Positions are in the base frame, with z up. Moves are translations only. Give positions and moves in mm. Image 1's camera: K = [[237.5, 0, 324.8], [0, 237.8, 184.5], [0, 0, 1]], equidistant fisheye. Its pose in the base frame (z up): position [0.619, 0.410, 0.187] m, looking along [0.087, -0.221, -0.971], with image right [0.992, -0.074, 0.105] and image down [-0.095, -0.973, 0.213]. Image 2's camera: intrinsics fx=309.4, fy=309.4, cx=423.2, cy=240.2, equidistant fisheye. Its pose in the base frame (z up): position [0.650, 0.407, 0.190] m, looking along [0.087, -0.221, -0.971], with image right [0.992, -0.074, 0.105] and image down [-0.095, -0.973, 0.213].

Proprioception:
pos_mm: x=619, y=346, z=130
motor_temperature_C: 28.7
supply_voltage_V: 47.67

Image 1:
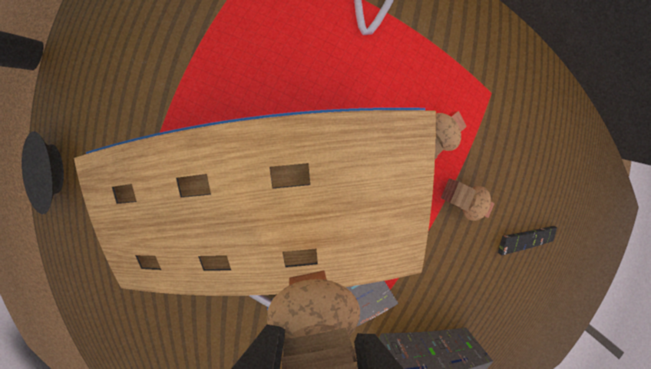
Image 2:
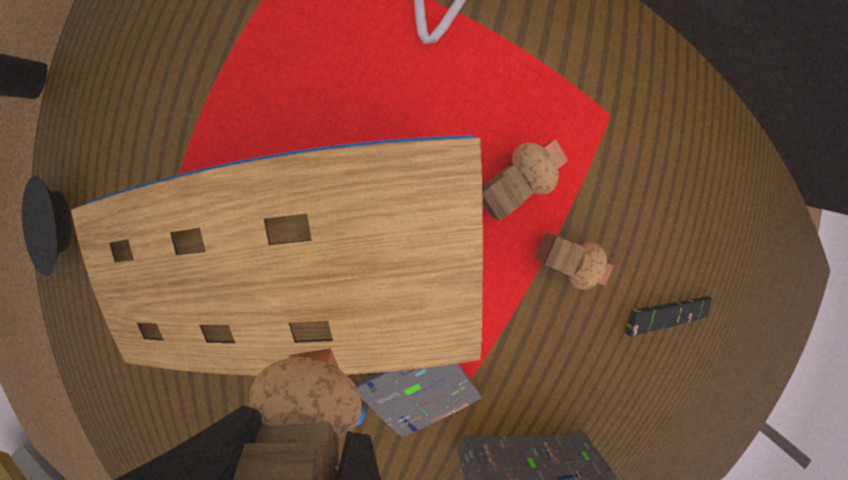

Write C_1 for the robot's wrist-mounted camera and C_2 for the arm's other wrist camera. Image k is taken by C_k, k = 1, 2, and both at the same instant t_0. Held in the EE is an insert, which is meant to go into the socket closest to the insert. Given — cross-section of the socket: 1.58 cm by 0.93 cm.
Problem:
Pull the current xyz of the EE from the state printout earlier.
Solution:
x=619, y=346, z=130
